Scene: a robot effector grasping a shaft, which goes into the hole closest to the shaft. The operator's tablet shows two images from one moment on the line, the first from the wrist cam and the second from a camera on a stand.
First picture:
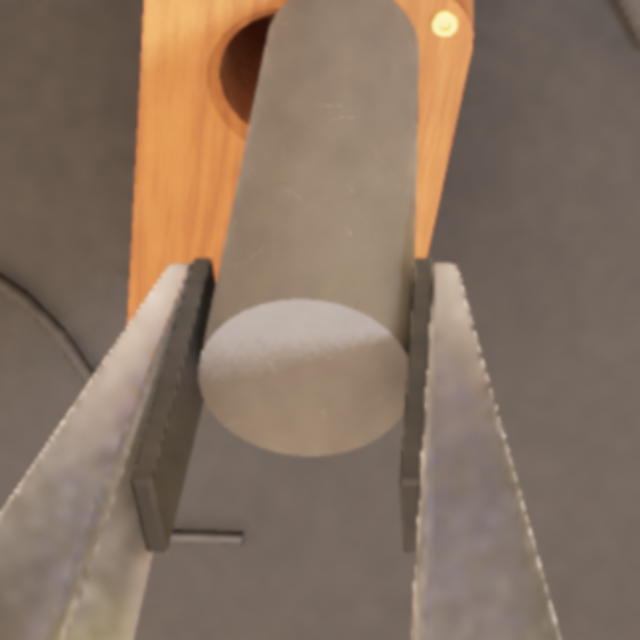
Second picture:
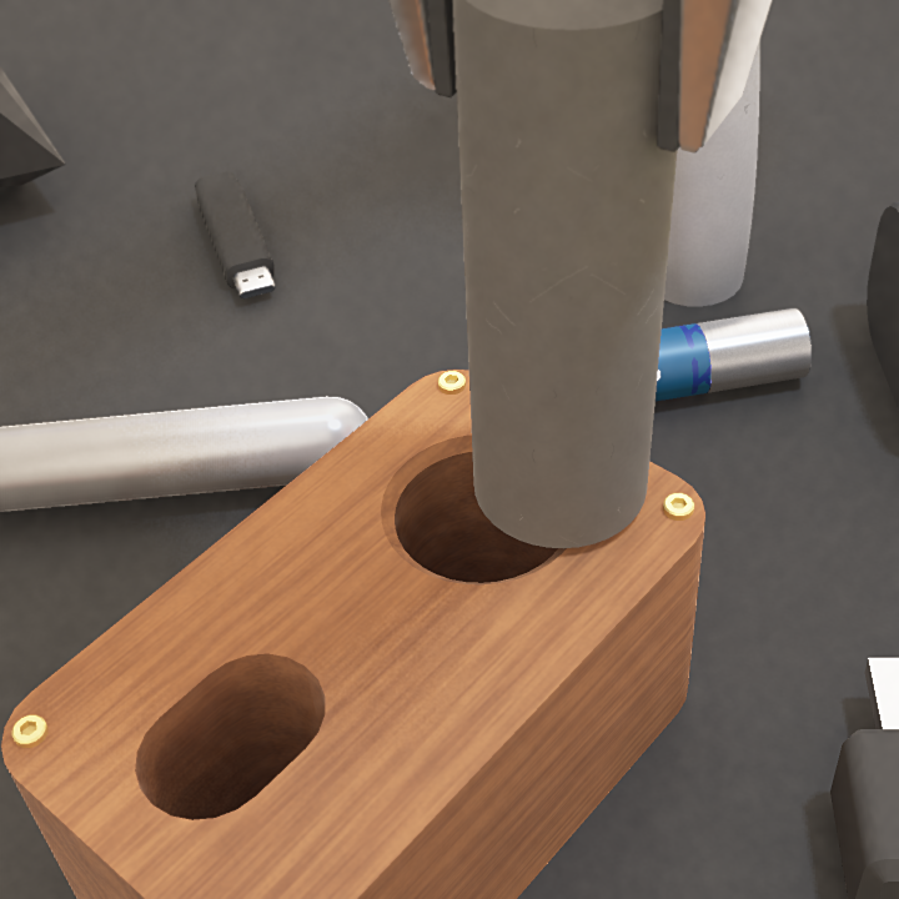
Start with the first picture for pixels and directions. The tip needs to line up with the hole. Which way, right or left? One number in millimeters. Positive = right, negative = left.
-7.1
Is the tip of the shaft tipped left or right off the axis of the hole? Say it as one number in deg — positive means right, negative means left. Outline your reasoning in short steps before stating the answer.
Tip at (343, 50)
50 mm back along its center line: (323, 226)
If it were straight, that would be at (315, 227)
The difference has a component of 7.7 px right
At about 7.2 px/mm, that's 7.7 / 7.2 = 1.1 mm
Its rear end leans asin(1.1 / 50) = 1° that way, so its tip points left
Answer: -1
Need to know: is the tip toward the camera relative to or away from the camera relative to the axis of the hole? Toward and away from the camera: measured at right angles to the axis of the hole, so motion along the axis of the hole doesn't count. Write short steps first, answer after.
The first picture: tip at (343, 50), hole at (294, 85)
The second picture: tip at (560, 482), hole at (481, 505)
Let g be the gap along the axis, d the offset away from the first picture's camera, and s the offset to the right in the first picture
s ≈ 7.1 mm
In the first picture it looks -7.5 mm out along the axis: 0.52 g + 0.85 d - 0.02 s = -7.5
In the second picture it looks 2.7 mm out along the axis: 0.67 g - 0.52 d - 0.52 s = 2.7
Solving: g = 1.9 mm, d = -9.8 mm
Answer: Toward
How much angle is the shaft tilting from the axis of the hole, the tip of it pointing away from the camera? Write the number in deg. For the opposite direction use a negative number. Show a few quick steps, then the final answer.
Tip at (343, 50)
50 mm back along its center line: (323, 226)
If it were straight, that would be at (315, 227)
The difference has a component of 1.9 px toward the camera
At about 5.7 px/mm, that's 1.9 / 5.7 = 0.3 mm
Its rear end leans asin(0.3 / 50) = 0° that way
Answer: 0
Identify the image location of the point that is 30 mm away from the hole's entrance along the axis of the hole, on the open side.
(274, 184)
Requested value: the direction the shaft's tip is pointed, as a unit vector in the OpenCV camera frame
[-0.03, -0.59, 0.80]
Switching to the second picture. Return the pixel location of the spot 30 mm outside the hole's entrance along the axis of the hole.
(471, 355)
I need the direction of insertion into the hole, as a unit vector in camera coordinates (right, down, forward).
[0.06, 0.70, 0.71]
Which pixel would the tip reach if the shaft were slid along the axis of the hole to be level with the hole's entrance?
(560, 490)
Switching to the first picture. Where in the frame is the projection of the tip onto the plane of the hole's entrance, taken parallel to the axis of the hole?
(344, 45)
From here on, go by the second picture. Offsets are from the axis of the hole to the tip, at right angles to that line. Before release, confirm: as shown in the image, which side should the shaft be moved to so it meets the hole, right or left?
Left
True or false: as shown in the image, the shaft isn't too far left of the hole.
True
